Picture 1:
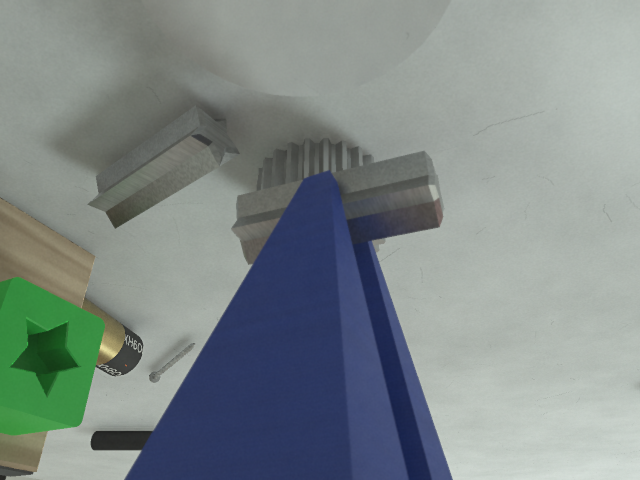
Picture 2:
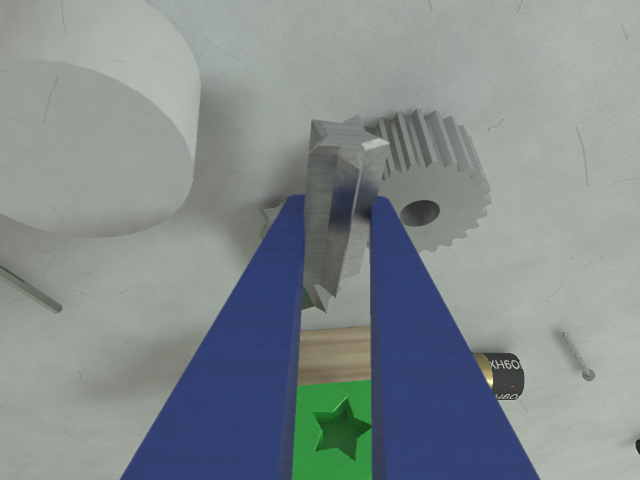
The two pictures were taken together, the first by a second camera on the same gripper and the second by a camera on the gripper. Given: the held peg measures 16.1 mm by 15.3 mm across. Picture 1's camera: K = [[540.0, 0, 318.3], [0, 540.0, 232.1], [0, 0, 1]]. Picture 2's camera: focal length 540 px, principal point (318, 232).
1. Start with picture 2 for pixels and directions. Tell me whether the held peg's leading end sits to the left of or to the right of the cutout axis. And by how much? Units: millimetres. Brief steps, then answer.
Tip at (325, 272), cutout at (340, 428)
Gap along the axis ≈ 60.1 mm
Pushed straight in, it lands at (325, 373)
Its miss has a component of 16.3 px left
Scale that way ≈ 3.03 px/mm
Offset = 16.3 / 3.03 = 5.4 mm
=> Left, 5.4 mm
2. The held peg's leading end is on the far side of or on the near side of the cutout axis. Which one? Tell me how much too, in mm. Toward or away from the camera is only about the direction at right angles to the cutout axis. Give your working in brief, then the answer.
Picture 2: tip at (325, 272), cutout at (340, 428)
Picture 1: tip at (243, 231), cutout at (47, 353)
Let g be the gap along the axis, d the offset away from picture 2's camera, and s the offset to the right in picture 2
s ≈ -5.4 mm
In picture 2 it looks 36.8 mm out along the axis: 0.33 g + 0.94 d + 0.04 s = 36.8
In picture 1 it looks 43.7 mm out along the axis: 0.64 g + 0.45 d + 0.62 s = 43.7
Solving: g = 60.8 mm, d = 18.0 mm
=> Far side, 18.0 mm
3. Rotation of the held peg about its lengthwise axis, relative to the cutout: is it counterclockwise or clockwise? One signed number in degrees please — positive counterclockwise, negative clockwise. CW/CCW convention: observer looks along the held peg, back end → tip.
-7
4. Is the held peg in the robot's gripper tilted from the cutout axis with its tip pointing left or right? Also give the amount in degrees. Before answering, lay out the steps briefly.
Tip at (325, 272)
30 mm back along its center line: (338, 191)
If it were straight, that would be at (325, 191)
The difference has a component of 12.3 px right
At about 4.74 px/mm, that's 12.3 / 4.74 = 2.6 mm
Its back end leans asin(2.6 / 30) = 5° that way, so its tip points left
=> Left, 5°
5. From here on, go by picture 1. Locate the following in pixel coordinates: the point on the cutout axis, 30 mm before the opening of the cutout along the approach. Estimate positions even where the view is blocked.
(137, 334)
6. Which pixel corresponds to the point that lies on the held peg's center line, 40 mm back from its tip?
(412, 194)
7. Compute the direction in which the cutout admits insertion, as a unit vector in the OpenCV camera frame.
[-0.90, 0.24, 0.37]
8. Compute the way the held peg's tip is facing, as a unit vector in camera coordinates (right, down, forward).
[-0.93, 0.19, 0.30]
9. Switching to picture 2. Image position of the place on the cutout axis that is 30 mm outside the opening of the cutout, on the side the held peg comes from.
(342, 391)
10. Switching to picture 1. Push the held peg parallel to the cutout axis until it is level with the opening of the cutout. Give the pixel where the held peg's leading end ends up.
(58, 283)
